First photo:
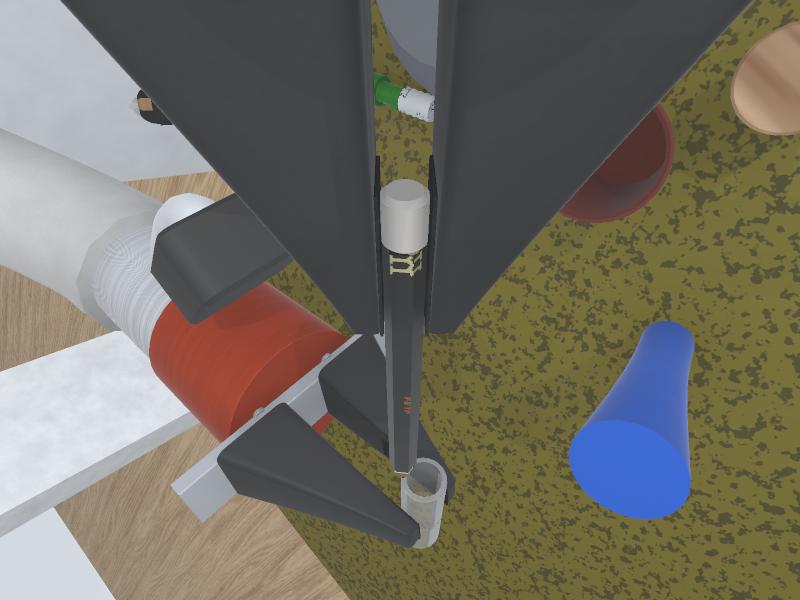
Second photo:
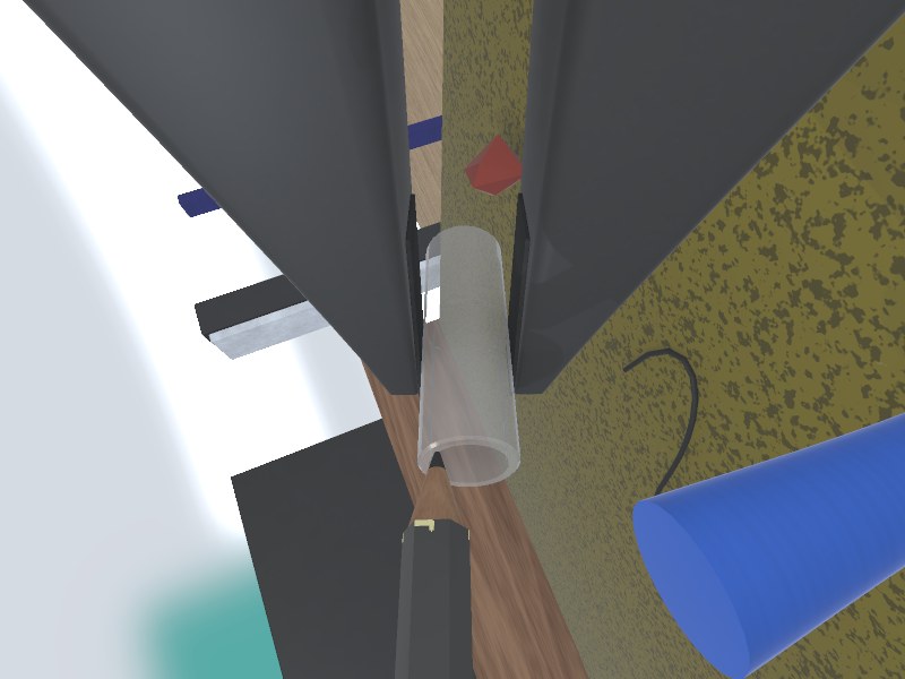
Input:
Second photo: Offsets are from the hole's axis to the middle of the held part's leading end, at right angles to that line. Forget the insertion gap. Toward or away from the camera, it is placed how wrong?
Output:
Too much toward the camera
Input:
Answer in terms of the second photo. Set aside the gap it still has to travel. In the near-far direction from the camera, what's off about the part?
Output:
It's too near the camera.
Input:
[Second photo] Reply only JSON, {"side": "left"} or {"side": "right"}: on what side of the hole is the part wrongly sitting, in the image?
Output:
{"side": "left"}
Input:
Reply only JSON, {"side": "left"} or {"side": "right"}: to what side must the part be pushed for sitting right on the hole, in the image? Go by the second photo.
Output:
{"side": "right"}
